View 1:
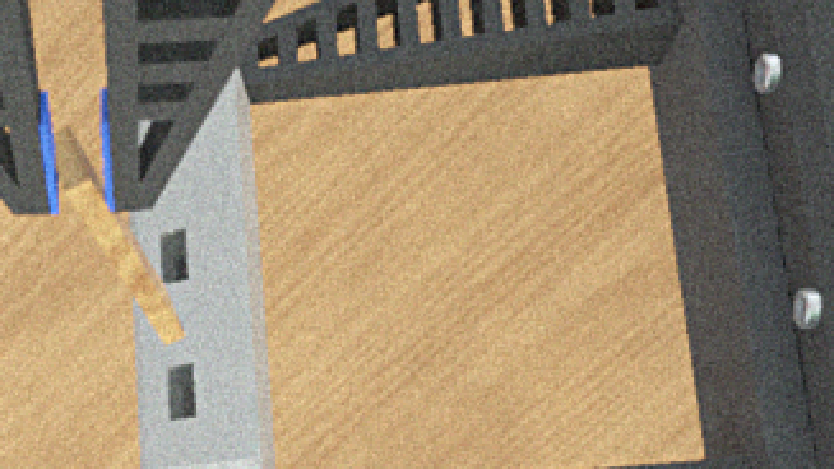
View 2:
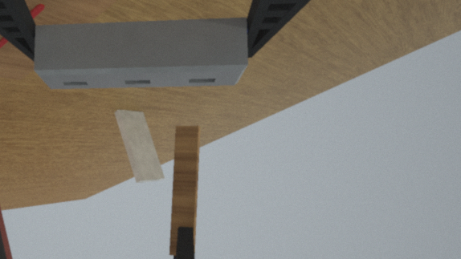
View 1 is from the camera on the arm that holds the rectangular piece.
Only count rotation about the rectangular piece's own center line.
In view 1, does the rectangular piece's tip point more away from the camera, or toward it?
Away
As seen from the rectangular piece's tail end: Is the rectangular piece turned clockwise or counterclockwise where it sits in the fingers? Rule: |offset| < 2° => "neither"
Counterclockwise
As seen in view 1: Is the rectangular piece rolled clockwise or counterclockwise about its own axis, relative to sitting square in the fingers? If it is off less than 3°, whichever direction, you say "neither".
Counterclockwise
